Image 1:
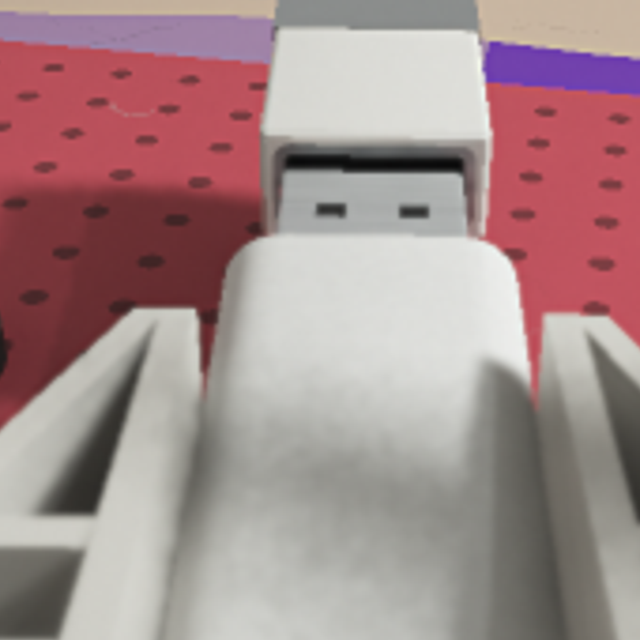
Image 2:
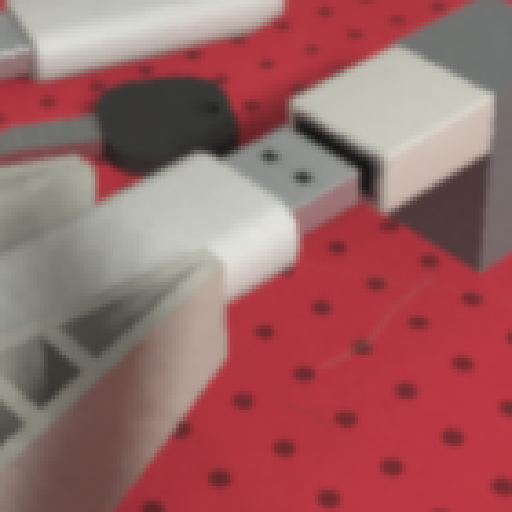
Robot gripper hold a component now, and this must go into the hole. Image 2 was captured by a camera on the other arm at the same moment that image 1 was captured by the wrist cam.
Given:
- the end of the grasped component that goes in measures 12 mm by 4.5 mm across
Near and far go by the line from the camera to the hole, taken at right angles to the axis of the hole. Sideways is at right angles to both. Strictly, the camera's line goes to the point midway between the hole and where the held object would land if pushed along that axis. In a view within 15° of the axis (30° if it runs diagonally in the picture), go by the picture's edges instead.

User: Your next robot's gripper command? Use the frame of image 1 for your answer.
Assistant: It's lined up and straight, so guide it straight in.
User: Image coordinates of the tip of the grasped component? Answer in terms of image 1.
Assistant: (372, 201)
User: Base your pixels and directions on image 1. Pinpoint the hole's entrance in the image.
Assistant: (374, 187)
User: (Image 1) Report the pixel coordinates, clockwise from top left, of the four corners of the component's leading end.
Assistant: (282, 169), (462, 172), (459, 232), (284, 229)
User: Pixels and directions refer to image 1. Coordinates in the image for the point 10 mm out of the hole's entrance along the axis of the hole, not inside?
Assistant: (373, 260)
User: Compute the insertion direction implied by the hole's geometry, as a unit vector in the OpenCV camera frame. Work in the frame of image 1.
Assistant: [0.00, -0.60, 0.80]
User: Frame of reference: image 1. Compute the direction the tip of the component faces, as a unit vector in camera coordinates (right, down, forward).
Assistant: [0.00, -0.60, 0.80]
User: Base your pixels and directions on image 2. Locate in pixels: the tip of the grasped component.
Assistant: (321, 163)
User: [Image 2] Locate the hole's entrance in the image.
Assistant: (334, 157)
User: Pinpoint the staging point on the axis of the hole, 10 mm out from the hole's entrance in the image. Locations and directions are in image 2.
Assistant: (271, 192)
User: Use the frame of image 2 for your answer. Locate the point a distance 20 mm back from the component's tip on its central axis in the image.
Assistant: (189, 237)
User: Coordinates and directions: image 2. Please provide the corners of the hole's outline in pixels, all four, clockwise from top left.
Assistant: (297, 116), (375, 163), (373, 198), (296, 151)
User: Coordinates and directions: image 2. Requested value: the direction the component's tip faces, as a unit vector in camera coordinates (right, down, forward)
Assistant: [0.76, -0.31, 0.58]
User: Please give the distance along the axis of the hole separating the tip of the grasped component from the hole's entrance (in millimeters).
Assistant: 1.9
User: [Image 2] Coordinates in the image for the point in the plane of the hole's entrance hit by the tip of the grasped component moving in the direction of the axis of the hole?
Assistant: (333, 156)
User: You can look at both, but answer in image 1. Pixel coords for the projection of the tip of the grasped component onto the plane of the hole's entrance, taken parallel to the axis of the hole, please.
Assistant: (372, 188)
